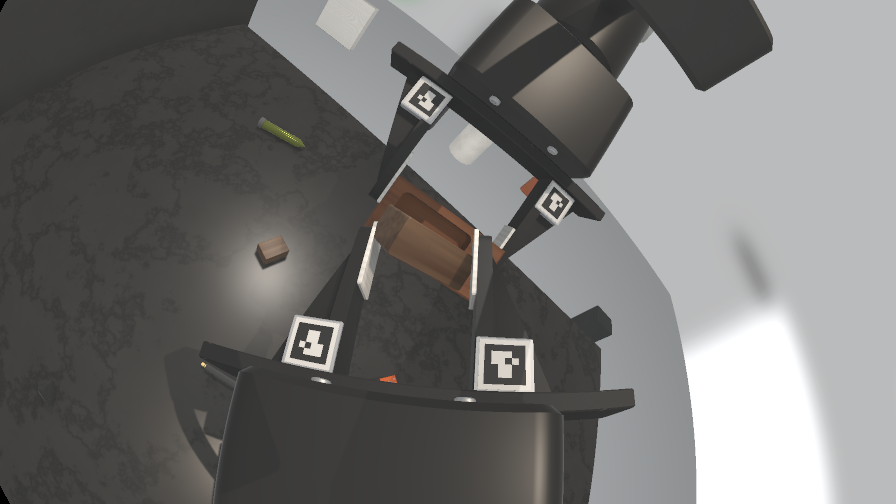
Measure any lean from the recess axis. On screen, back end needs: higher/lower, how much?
Higher, 9°
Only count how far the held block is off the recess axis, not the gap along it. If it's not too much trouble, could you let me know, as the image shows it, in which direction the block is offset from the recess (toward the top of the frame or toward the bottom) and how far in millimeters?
Toward the bottom of the frame, 1.8 mm
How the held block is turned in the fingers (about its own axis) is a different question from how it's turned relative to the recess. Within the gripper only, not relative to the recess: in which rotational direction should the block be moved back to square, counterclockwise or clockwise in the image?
Counterclockwise
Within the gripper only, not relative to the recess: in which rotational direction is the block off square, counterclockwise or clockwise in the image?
Clockwise
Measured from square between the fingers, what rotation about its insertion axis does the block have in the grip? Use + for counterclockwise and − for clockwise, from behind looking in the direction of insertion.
-33°
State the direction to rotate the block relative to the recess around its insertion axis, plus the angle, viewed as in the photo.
clockwise, 2°
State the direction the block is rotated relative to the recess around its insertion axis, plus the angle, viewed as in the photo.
counterclockwise, 2°
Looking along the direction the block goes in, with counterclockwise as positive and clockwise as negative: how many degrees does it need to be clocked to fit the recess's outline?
-2°
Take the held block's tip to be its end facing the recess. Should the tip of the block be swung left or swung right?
It should be swung right.
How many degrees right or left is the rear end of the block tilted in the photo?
15° right.
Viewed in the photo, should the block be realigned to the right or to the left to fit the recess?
Right
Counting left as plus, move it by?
-7.9 mm
